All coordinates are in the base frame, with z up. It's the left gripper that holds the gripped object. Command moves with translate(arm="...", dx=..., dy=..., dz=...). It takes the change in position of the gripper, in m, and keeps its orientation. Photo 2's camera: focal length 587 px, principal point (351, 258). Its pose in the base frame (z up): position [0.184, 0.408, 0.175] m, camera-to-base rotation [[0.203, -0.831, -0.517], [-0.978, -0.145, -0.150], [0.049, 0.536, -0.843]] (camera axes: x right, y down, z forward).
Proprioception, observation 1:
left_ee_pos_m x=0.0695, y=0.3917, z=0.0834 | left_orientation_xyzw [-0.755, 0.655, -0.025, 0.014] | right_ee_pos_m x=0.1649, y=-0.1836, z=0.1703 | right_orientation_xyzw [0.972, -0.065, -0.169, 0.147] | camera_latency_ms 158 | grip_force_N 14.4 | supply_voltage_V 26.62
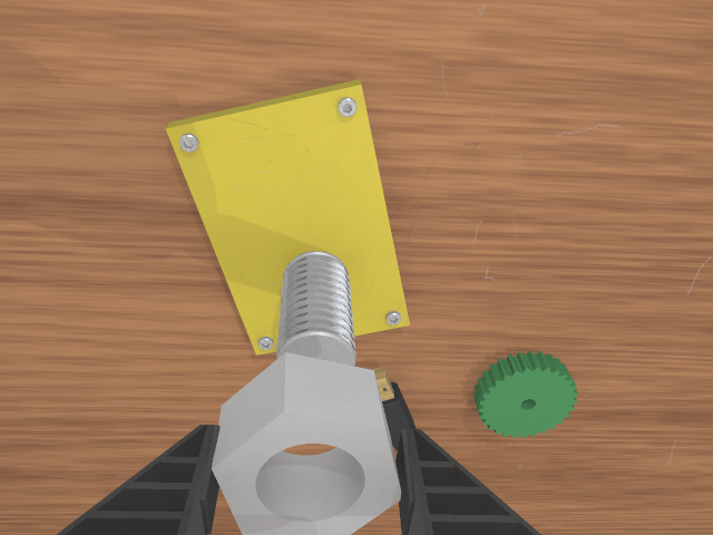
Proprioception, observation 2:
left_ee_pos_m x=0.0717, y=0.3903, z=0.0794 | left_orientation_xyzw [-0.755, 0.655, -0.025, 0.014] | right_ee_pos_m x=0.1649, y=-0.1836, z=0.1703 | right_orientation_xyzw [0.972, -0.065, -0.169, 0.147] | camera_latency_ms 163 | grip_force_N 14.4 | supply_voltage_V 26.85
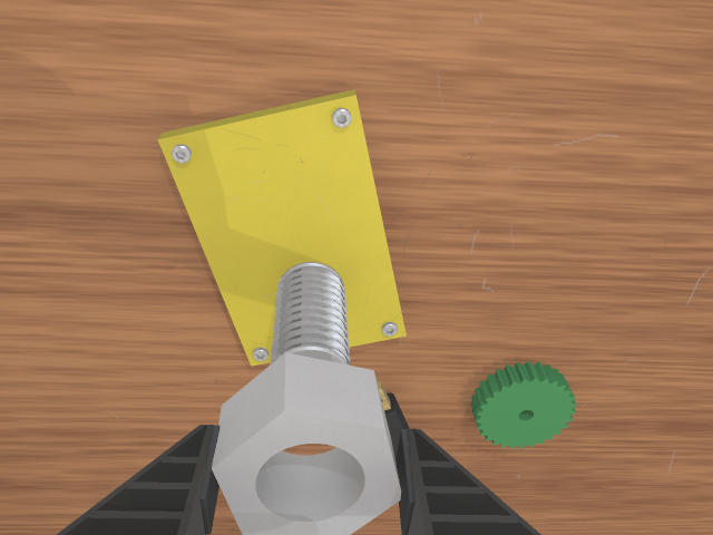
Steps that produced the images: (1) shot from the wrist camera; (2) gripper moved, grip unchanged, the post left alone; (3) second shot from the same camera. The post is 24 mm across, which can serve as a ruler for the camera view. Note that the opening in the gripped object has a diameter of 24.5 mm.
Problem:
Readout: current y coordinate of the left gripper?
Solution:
0.3903

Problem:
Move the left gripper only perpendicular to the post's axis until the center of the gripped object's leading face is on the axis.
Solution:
translate(arm="left", dx=-0.0050, dy=-0.0011, dz=0.0000)

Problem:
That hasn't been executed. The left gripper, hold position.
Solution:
translate(arm="left", dx=0.0000, dy=0.0000, dz=0.0000)
